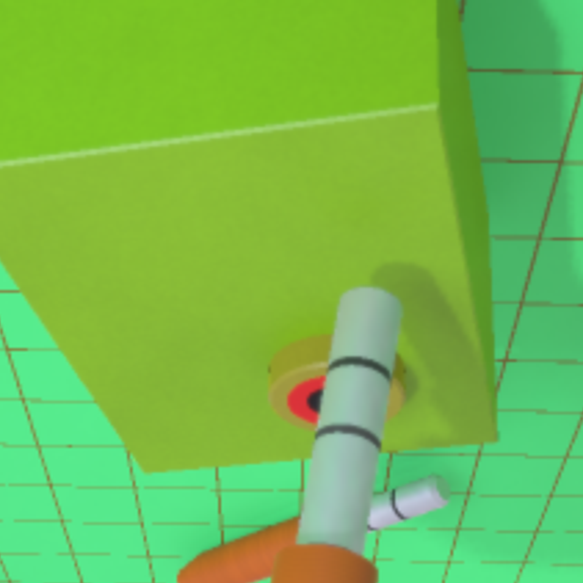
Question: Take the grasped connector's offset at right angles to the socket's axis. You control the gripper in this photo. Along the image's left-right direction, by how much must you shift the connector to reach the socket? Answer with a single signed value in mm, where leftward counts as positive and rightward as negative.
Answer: +4 mm
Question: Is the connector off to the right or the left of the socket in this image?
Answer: The right
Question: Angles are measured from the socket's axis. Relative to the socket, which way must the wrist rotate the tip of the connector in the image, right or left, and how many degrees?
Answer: Left, 8 degrees
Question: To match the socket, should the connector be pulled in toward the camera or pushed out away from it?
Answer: Pushed out
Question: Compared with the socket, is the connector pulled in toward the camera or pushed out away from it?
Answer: Pulled in
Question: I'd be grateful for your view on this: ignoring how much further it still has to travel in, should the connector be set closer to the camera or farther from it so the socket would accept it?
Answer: farther
